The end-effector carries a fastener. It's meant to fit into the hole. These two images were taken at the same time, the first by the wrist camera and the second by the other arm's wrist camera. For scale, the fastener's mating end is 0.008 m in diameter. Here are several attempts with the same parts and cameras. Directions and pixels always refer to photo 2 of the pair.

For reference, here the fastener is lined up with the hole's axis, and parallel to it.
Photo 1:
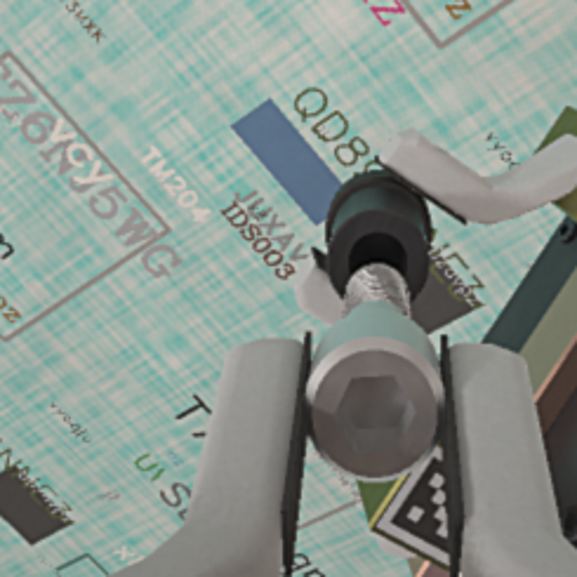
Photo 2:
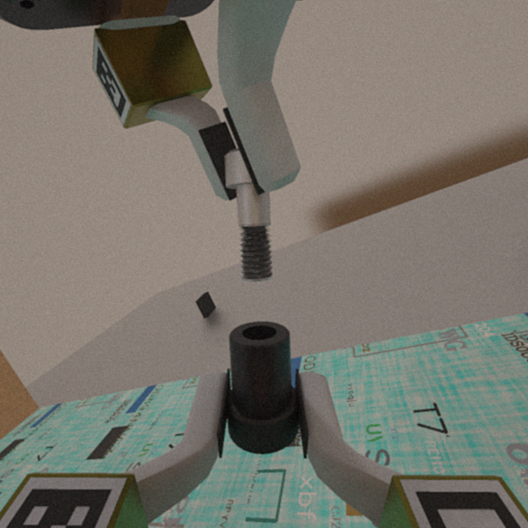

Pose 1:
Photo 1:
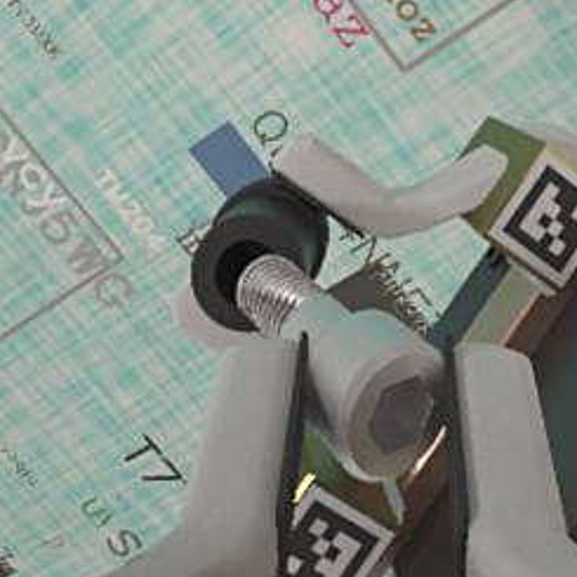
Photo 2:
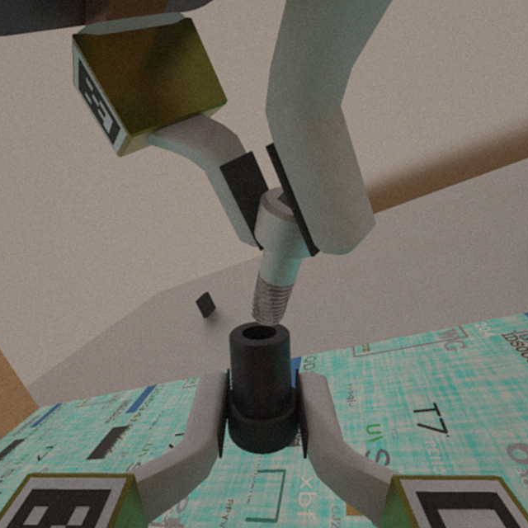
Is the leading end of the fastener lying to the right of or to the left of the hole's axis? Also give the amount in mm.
right, 2 mm
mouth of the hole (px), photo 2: (259, 332)
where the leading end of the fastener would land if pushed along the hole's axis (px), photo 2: (267, 336)
